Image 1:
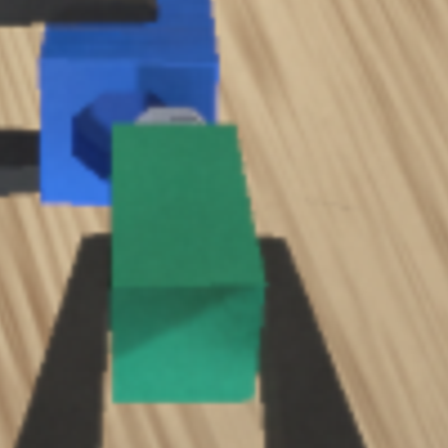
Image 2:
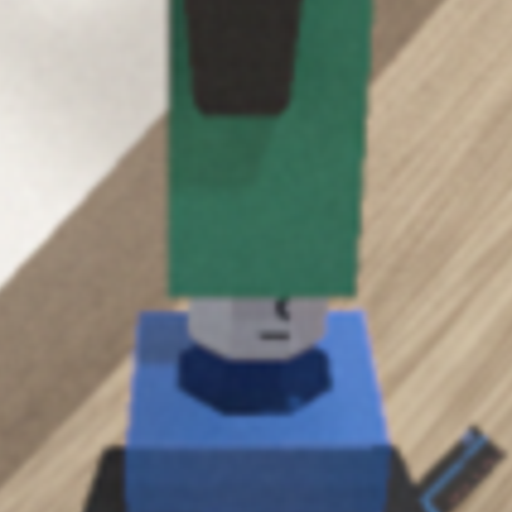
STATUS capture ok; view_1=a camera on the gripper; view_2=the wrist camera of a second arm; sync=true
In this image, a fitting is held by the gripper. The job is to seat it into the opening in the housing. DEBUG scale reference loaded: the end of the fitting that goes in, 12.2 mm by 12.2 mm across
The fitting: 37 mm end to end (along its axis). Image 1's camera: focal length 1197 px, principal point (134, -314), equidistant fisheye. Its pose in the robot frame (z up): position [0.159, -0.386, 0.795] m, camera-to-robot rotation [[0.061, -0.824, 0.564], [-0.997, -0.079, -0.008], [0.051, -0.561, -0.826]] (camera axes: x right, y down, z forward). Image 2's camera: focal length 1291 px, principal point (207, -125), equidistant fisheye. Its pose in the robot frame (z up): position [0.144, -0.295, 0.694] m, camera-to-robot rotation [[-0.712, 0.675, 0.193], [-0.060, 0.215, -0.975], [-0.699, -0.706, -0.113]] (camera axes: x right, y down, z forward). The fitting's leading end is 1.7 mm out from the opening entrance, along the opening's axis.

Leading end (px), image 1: (168, 148)
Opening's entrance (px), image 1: (127, 138)
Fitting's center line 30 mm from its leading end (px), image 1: (182, 305)
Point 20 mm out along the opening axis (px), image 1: (125, 233)
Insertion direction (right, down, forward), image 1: [0.01, -0.18, 0.98]
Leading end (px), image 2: (256, 325)
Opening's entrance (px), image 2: (254, 371)
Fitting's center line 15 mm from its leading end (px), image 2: (261, 179)
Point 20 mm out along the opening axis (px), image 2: (259, 172)
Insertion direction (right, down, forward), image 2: [-0.01, 0.98, 0.22]
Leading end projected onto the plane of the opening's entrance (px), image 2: (256, 341)
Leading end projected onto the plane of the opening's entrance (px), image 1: (168, 140)

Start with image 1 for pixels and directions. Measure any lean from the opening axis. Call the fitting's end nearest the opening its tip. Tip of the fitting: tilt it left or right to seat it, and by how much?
Right by 2°

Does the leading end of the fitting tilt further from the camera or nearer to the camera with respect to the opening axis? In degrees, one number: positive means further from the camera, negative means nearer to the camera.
0

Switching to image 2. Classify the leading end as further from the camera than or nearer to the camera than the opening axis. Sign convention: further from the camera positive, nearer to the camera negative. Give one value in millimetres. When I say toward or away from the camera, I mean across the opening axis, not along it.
+5.1

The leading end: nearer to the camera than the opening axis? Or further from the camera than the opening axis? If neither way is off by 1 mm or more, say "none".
Further
